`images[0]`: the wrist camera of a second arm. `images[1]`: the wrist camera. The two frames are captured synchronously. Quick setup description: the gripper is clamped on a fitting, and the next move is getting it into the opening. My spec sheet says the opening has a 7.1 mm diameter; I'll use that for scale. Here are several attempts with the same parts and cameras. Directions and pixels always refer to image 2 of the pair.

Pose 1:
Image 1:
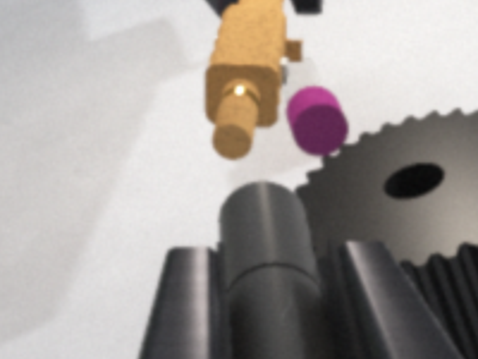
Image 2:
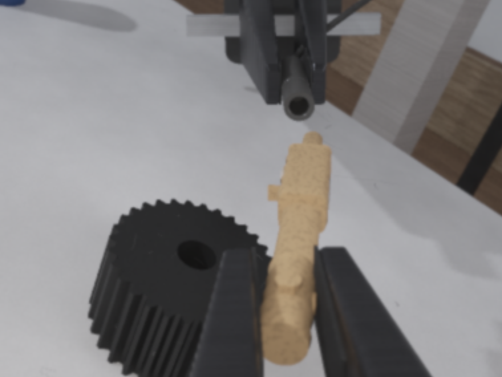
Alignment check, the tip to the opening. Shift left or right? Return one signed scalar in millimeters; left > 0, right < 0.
2.0
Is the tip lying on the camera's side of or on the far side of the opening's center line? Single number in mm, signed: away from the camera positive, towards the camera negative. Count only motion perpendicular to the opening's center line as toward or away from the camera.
2.8
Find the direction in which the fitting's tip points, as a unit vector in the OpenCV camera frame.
[0.17, -0.30, 0.94]

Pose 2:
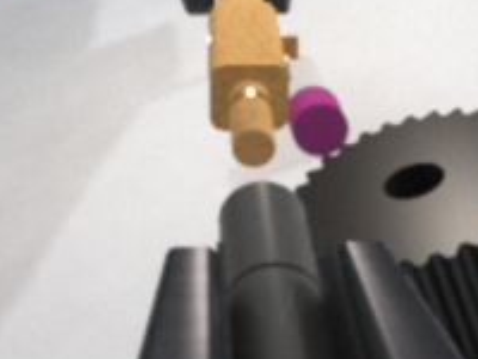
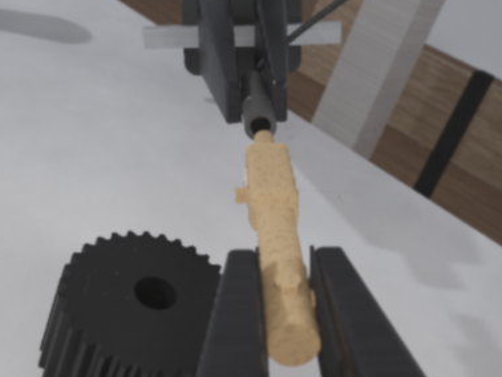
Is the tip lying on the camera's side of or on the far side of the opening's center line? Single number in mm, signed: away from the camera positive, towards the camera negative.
-1.8
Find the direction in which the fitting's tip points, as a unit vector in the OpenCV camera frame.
[-0.03, -0.30, 0.95]

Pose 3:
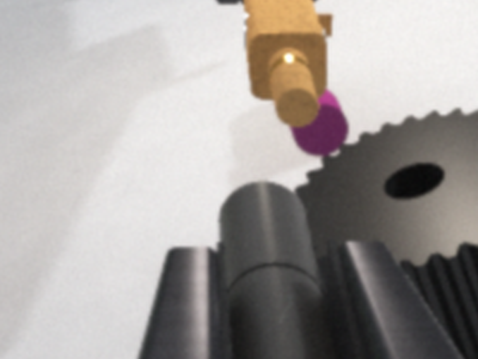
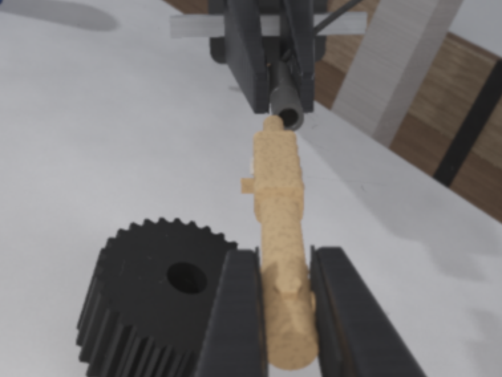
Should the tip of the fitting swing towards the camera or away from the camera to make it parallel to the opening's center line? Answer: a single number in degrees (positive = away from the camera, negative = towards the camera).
3
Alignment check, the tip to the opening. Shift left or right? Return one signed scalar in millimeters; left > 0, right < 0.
-5.3
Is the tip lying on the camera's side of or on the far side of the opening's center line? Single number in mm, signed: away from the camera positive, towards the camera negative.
-7.1
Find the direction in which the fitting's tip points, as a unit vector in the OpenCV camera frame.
[0.01, -0.37, 0.93]
